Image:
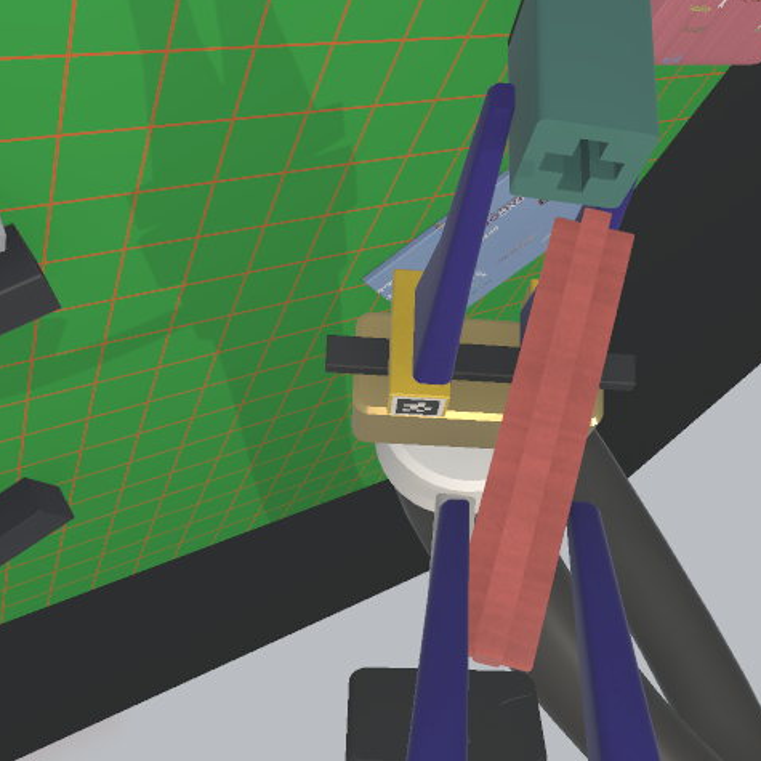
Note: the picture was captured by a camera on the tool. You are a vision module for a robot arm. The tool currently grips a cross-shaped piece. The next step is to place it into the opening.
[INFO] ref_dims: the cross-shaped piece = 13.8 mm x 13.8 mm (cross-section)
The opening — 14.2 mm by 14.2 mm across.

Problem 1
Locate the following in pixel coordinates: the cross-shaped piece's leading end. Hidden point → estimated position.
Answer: (593, 231)

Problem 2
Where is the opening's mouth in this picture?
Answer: (581, 166)

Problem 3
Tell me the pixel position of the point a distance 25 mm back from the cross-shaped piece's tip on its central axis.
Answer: (561, 360)

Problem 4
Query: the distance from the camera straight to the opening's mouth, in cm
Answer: 18.2 cm

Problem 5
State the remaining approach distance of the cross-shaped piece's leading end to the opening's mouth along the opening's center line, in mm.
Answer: 12.4 mm

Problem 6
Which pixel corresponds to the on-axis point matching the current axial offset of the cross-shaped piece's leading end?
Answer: (583, 228)

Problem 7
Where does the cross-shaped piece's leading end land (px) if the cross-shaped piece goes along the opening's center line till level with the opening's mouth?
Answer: (591, 169)

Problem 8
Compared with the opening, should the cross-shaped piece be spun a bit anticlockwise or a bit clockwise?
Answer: clockwise

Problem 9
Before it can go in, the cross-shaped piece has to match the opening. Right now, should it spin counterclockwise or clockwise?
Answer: clockwise

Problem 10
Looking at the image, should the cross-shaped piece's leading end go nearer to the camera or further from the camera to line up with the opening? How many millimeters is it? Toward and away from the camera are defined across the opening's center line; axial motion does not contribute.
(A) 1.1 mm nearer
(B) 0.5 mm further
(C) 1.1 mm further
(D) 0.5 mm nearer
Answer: A

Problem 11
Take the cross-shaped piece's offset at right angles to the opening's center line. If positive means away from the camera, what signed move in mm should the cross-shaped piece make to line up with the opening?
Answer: -1.1 mm

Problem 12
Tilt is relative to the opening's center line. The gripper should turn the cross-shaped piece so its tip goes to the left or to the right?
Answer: So the tip goes to the left.

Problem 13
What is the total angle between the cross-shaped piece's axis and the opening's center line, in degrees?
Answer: 14
